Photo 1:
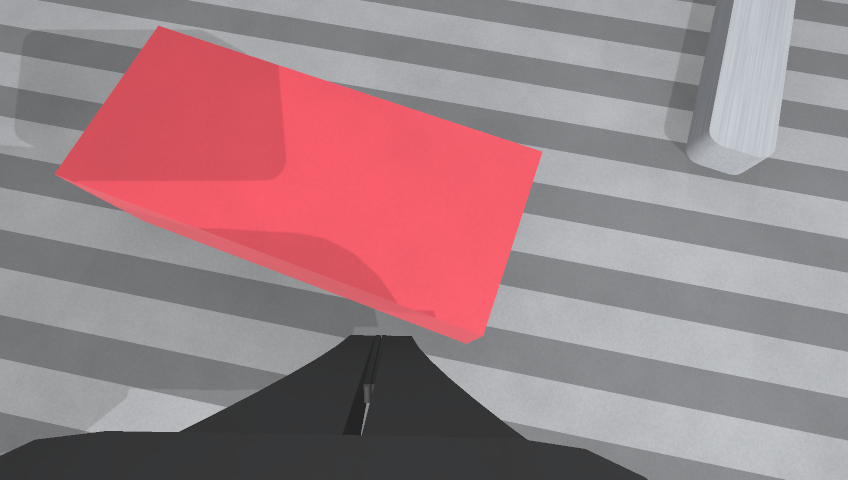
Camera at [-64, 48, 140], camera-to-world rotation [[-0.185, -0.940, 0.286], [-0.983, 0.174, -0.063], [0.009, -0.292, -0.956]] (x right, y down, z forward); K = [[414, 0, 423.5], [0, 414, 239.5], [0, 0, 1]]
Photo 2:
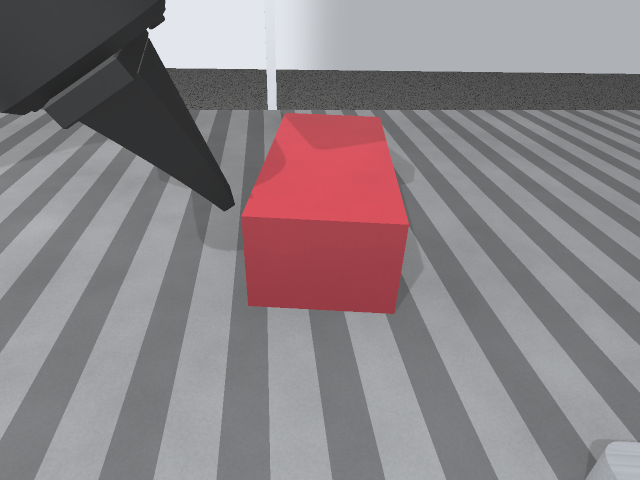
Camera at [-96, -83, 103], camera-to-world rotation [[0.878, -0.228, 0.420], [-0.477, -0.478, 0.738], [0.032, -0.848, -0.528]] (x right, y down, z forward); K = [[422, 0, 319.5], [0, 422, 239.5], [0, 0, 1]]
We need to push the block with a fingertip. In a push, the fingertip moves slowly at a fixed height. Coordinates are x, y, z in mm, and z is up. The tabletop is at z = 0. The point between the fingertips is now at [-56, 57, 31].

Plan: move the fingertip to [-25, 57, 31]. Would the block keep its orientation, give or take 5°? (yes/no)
no
